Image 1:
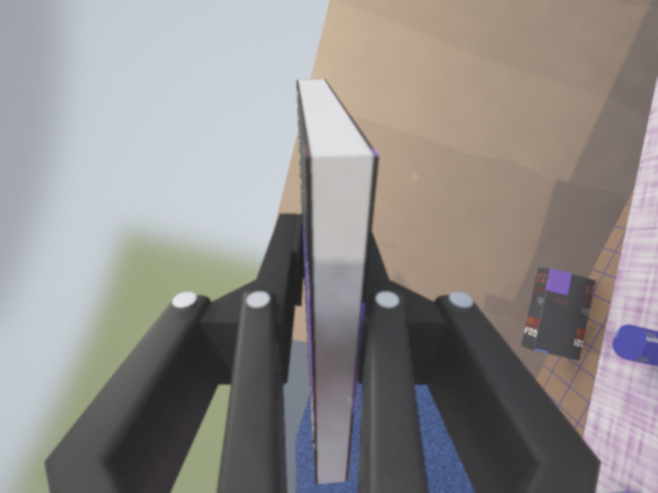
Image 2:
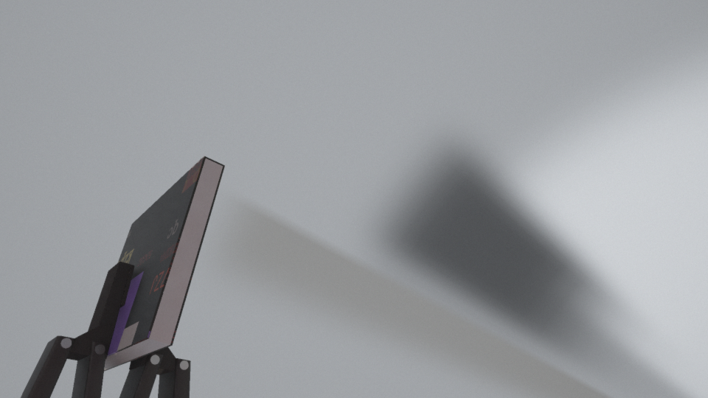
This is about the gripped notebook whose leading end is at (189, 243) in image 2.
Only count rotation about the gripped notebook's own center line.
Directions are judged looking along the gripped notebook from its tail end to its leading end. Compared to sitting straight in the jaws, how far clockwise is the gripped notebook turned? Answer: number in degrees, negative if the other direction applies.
-5
